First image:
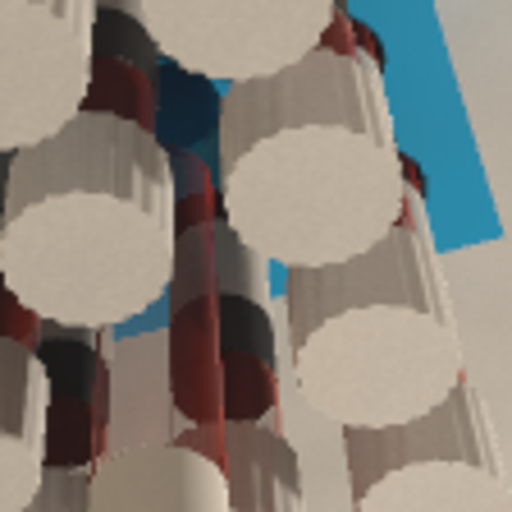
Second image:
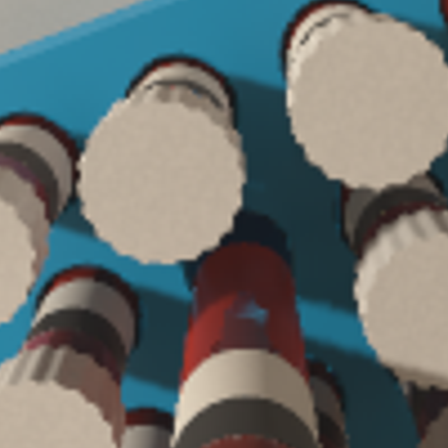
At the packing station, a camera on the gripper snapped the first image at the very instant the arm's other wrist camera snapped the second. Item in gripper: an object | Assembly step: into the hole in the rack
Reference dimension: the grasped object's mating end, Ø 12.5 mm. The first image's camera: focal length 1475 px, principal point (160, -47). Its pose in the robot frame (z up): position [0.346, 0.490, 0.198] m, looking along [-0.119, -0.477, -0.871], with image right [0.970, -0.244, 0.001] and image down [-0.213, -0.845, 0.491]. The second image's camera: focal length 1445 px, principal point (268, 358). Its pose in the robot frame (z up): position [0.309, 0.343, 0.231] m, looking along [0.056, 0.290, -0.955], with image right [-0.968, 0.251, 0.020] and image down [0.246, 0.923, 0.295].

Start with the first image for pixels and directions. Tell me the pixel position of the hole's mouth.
(163, 110)
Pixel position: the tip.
(157, 180)
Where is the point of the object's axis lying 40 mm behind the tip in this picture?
(158, 451)
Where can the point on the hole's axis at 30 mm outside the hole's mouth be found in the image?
(163, 274)
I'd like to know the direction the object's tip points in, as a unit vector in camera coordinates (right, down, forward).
[0.00, -0.49, 0.87]
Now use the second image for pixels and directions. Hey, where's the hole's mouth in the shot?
(238, 264)
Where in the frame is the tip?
(244, 291)
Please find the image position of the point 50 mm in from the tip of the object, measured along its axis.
(245, 432)
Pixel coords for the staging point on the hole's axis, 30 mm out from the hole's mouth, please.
(238, 327)
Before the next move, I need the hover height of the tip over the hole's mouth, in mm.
14.0 mm
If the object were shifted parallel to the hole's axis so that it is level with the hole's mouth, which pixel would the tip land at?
(243, 264)
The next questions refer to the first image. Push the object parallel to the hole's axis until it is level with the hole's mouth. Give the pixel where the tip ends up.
(157, 110)
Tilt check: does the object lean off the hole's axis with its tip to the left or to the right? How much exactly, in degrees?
Left, 0.1°
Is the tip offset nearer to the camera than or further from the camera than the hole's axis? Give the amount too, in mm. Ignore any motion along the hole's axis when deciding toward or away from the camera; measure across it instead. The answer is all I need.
0.0 mm
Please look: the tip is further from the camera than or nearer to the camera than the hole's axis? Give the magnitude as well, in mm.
0.0 mm
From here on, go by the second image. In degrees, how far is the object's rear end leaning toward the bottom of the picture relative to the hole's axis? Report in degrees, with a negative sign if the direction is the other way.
0.0
